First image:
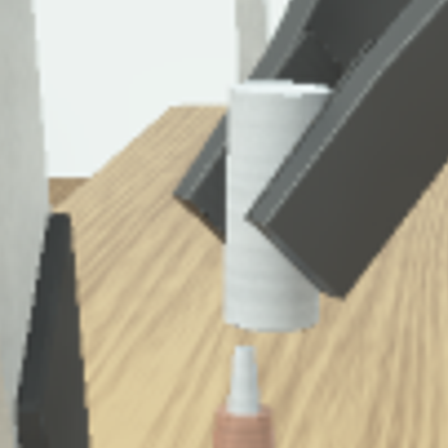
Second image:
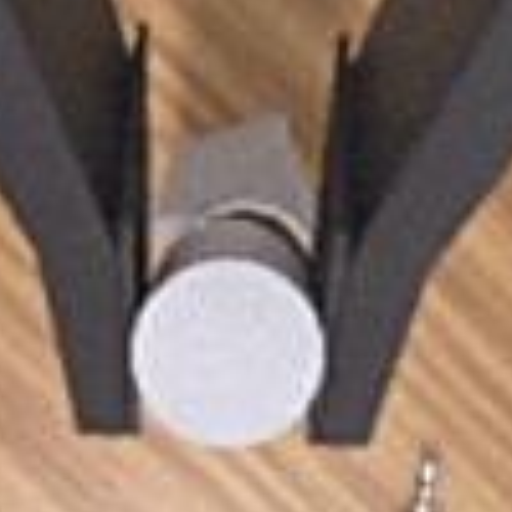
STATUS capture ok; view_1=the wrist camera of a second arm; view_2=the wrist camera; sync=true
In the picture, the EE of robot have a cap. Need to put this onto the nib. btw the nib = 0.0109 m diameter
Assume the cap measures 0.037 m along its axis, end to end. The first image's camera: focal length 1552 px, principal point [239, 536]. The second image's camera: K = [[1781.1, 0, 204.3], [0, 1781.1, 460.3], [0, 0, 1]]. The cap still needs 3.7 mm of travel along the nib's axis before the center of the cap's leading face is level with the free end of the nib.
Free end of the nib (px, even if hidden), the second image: [230, 340]
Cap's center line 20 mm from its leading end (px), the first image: [275, 198]
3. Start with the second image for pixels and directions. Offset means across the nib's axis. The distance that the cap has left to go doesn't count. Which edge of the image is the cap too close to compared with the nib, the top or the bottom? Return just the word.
top
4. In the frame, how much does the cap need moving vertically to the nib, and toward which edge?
5.4 mm, toward the bottom edge
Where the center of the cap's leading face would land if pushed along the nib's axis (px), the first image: [270, 342]
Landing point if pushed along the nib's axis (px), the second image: [229, 290]
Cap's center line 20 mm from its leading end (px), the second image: [228, 324]
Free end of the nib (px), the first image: [244, 347]
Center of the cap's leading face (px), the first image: [270, 320]
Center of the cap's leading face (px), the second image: [228, 295]
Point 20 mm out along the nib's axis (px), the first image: [245, 224]
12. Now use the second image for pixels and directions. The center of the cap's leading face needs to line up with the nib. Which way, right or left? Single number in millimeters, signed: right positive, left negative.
0.1
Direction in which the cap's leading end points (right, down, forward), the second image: [0.01, -0.22, 0.97]
